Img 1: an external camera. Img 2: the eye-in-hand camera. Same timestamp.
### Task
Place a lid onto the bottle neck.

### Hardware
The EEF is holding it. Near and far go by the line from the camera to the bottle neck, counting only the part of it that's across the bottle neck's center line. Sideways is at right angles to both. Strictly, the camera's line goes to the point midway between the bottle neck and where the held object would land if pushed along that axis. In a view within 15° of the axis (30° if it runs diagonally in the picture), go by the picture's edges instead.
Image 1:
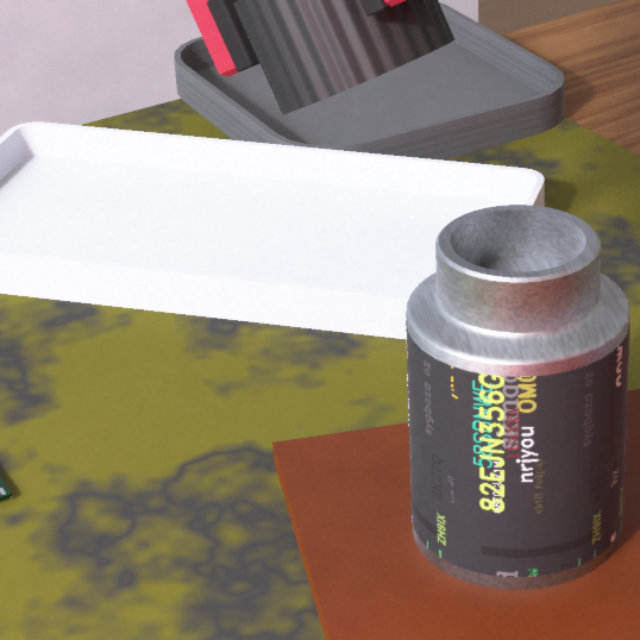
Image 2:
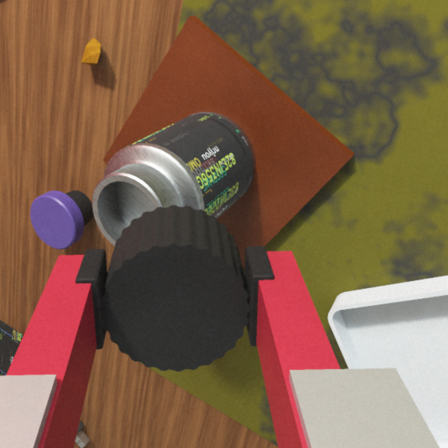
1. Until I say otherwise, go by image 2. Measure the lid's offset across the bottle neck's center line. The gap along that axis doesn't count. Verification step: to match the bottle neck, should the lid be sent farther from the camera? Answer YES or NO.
YES
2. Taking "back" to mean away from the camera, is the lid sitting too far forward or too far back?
too far forward
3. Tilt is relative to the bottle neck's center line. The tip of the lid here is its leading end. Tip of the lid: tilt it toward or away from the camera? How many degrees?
Toward, 23°
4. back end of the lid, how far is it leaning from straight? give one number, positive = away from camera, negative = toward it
-23°
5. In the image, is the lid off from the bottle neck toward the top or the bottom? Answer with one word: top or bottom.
bottom
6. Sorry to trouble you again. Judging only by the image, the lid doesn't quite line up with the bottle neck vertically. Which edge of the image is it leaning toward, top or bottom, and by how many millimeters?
Bottom, 27.0 mm
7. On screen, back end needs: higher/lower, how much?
Higher, 19°
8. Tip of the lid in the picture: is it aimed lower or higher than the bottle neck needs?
higher
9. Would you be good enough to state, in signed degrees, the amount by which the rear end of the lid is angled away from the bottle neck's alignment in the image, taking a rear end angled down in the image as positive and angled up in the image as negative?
+19°
